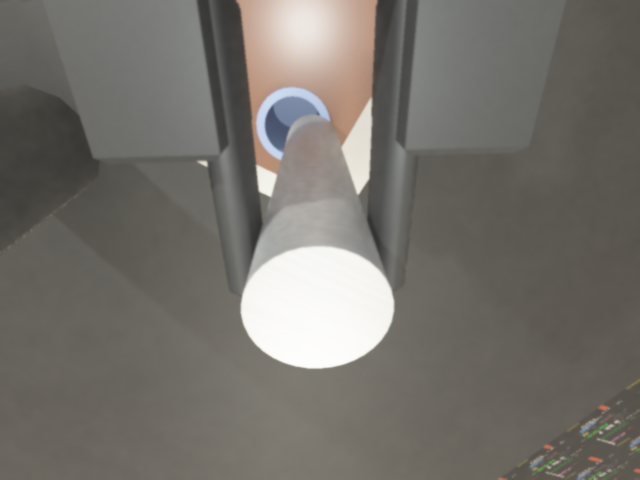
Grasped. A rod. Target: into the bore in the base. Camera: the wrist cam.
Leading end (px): (312, 140)
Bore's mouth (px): (293, 127)
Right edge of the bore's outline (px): (322, 126)
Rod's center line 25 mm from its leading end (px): (313, 156)
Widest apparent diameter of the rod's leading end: 51 px
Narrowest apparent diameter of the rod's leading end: 50 px
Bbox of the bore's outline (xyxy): [264, 96, 322, 155]
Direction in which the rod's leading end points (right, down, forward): [-0.03, -0.46, 0.89]

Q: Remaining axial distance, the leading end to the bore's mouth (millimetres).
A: Unclear when looking along the axis: roughly 0 to 14 mm. A look from the side would help.
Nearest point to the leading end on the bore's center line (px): (293, 129)
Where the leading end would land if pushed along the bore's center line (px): (312, 138)
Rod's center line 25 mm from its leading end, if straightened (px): (314, 161)

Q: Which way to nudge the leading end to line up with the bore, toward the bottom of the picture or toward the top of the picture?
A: Up

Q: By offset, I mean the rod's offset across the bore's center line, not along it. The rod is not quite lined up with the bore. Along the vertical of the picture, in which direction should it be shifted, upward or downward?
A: Upward

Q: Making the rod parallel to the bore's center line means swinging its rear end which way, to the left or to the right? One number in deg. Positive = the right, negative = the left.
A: 1

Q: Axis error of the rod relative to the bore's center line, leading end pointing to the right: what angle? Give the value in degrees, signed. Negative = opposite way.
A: 1

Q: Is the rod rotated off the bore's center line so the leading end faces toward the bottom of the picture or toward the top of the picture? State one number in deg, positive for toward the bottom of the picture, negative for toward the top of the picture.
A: 4
